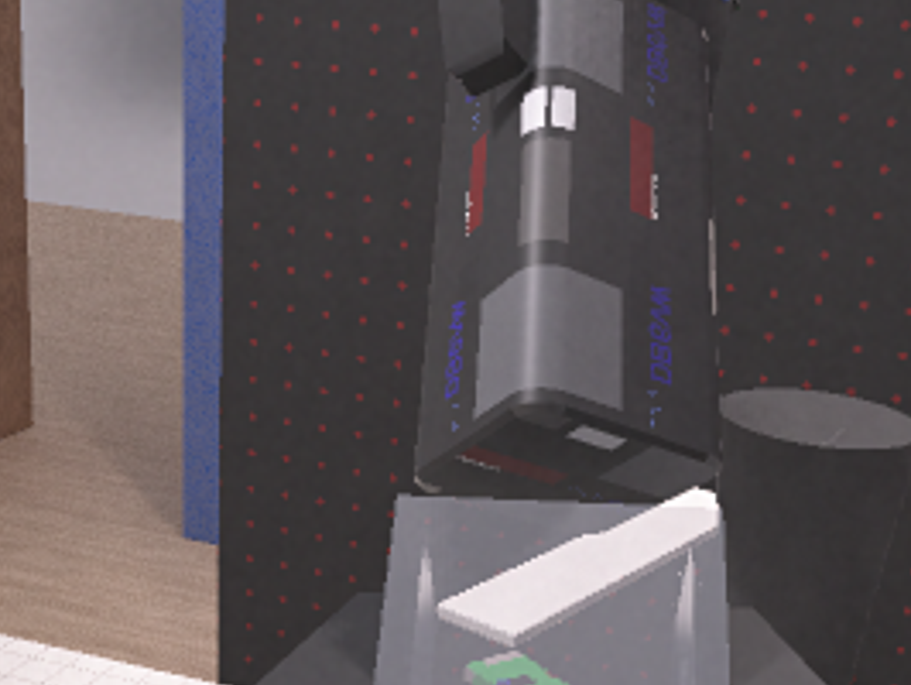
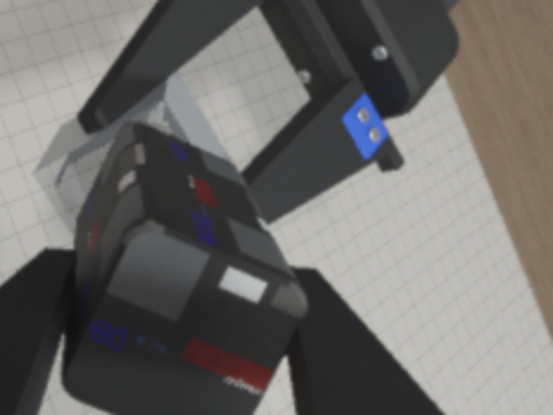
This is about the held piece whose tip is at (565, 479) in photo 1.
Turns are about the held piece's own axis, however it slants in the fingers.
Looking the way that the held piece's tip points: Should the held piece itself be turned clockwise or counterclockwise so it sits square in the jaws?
counterclockwise
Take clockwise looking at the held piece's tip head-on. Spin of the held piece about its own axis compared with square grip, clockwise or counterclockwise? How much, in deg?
22 degrees counterclockwise
